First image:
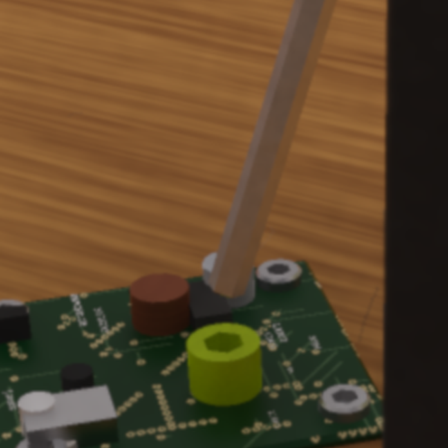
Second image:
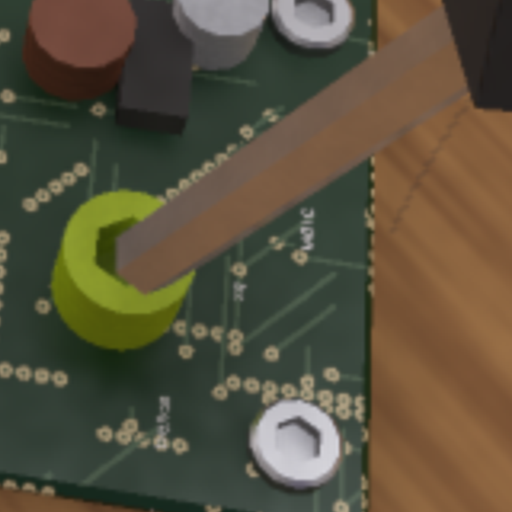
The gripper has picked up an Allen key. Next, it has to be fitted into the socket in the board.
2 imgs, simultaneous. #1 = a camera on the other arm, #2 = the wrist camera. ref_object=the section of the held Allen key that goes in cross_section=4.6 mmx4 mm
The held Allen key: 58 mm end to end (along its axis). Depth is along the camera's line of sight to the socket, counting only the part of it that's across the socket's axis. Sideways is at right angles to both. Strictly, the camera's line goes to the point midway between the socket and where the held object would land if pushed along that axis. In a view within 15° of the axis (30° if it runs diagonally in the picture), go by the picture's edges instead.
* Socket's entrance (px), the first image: [223, 342]
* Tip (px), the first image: [225, 290]
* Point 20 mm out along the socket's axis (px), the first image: [214, 199]
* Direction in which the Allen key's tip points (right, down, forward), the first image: [-0.30, 0.85, 0.43]
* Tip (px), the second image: [142, 262]
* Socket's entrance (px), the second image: [129, 251]
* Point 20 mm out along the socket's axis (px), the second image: [180, 118]
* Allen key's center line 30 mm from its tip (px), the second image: [412, 79]
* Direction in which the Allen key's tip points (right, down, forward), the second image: [-0.35, 0.45, 0.82]
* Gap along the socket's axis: 10.6 mm
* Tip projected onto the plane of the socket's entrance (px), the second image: [117, 326]
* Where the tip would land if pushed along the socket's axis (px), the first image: [230, 365]
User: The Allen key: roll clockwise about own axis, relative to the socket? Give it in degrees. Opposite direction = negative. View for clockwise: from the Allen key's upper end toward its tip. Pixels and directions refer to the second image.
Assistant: -5
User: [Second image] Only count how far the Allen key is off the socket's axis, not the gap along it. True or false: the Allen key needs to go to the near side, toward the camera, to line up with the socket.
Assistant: False
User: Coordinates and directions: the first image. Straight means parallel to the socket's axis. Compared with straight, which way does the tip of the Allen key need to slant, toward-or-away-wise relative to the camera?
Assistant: Away from the camera
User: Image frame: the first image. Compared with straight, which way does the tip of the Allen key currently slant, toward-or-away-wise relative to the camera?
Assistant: Toward the camera
